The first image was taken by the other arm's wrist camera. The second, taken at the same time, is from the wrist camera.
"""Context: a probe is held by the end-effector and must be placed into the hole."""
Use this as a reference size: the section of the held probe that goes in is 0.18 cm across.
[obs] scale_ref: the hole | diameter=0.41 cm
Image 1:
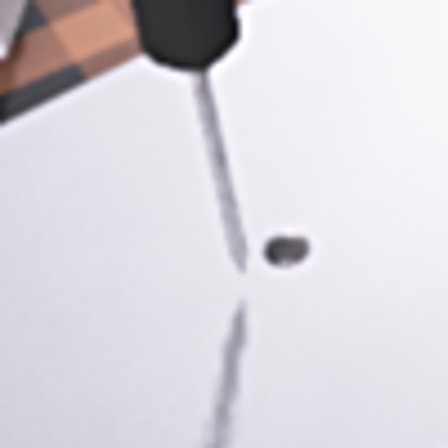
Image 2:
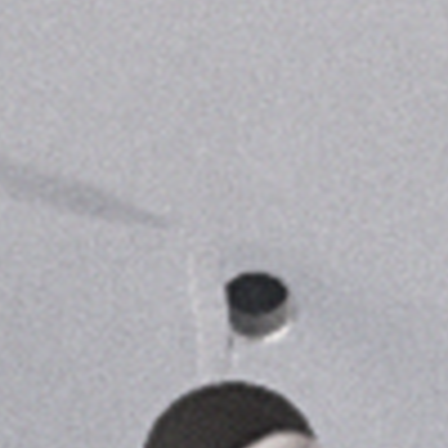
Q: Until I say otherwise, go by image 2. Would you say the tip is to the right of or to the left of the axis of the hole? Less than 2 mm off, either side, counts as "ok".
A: left
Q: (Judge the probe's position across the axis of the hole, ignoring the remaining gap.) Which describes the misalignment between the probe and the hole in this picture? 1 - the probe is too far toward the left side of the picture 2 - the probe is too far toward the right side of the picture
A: 1
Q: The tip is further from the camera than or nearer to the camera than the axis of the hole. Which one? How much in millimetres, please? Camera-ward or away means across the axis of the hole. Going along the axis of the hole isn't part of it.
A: 4.3 mm nearer
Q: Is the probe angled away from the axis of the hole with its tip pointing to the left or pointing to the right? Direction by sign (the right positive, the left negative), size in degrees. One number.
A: -4
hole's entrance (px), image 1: [286, 249]
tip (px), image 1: [243, 275]
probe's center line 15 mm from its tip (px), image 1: [215, 149]
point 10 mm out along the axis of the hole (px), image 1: [272, 172]
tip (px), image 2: [202, 243]
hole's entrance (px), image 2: [255, 307]
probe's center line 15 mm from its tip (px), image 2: [216, 356]
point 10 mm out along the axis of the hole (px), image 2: [253, 384]
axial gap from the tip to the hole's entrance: 1.1 mm
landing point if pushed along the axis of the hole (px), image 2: [202, 235]
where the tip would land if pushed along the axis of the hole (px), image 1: [245, 283]
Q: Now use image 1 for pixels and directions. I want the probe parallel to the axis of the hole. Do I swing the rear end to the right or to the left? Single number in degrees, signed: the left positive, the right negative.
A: -1
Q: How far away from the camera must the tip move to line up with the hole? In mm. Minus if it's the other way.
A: 3.2
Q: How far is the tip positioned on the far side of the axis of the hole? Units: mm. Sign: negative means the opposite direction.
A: -3.2
